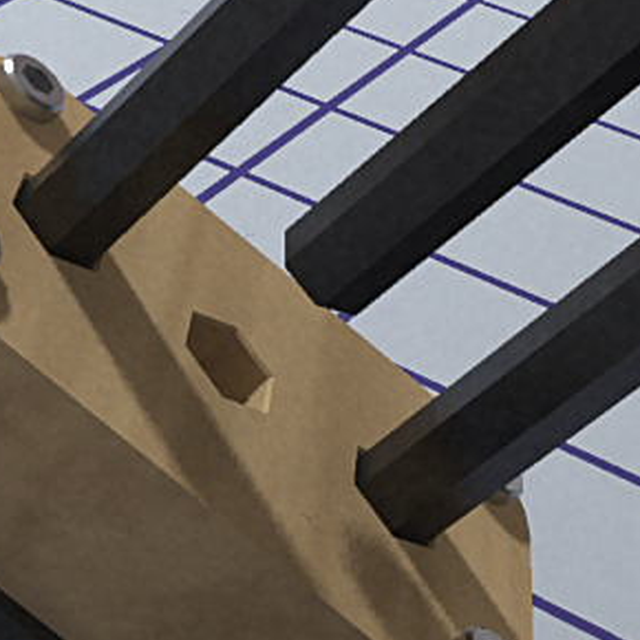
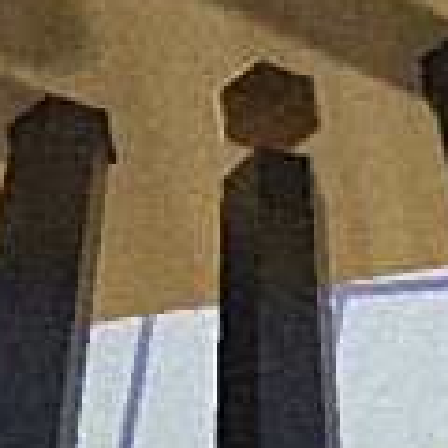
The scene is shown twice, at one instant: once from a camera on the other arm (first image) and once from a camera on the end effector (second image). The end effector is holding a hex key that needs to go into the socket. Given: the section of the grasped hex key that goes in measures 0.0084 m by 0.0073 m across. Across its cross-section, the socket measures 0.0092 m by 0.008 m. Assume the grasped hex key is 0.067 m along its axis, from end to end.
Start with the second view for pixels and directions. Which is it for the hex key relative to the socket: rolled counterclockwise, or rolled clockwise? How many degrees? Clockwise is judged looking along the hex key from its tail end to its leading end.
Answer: counterclockwise, 7°
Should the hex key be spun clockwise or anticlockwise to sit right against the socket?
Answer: clockwise
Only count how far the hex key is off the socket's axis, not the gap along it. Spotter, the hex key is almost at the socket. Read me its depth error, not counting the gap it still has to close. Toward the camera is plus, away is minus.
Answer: -2 mm
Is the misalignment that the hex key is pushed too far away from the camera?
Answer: Yes
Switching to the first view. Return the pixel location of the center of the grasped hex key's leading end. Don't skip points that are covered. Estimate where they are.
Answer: (315, 277)
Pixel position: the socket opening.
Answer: (230, 361)
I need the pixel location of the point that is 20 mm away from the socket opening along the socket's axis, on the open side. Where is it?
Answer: (411, 205)
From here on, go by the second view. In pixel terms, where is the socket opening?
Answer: (267, 110)
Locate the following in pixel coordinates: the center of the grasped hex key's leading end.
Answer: (273, 187)
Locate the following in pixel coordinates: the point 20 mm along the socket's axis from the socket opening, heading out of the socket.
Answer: (272, 233)
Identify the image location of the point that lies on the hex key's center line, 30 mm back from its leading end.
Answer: (278, 412)
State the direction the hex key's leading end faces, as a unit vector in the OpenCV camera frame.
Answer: [-0.06, -0.36, 0.93]
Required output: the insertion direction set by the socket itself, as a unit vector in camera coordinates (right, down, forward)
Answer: [-0.07, -0.35, 0.93]
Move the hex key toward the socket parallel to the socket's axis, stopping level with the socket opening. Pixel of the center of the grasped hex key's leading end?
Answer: (270, 131)
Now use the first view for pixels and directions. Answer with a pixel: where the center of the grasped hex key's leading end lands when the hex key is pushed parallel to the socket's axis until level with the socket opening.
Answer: (233, 347)
